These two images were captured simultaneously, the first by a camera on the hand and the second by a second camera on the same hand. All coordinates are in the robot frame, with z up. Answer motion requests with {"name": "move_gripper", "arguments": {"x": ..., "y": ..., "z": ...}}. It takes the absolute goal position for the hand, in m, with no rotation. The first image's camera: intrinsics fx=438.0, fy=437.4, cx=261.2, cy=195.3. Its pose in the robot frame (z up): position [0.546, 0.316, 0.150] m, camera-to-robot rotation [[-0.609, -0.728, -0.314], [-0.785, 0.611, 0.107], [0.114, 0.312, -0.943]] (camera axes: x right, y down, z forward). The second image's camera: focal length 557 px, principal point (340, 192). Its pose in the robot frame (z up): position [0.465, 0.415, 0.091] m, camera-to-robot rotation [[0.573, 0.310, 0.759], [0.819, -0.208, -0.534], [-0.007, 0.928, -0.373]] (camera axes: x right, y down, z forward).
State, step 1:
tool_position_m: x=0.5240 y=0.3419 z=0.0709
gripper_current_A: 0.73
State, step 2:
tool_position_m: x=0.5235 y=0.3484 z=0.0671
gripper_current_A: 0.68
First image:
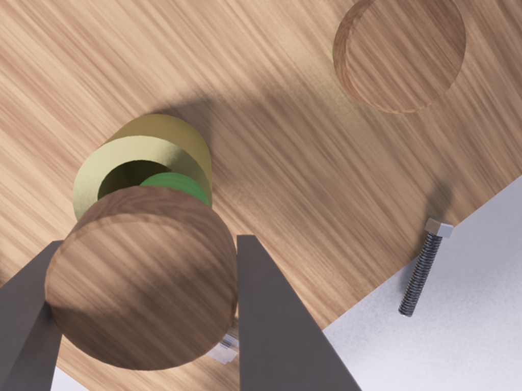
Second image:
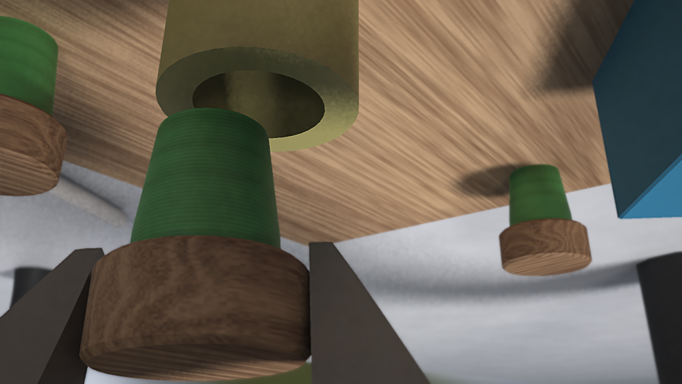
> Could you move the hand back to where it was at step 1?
{"name": "move_gripper", "arguments": {"x": 0.5240, "y": 0.3419, "z": 0.0709}}
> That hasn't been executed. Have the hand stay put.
{"name": "move_gripper", "arguments": {"x": 0.5235, "y": 0.3484, "z": 0.0671}}
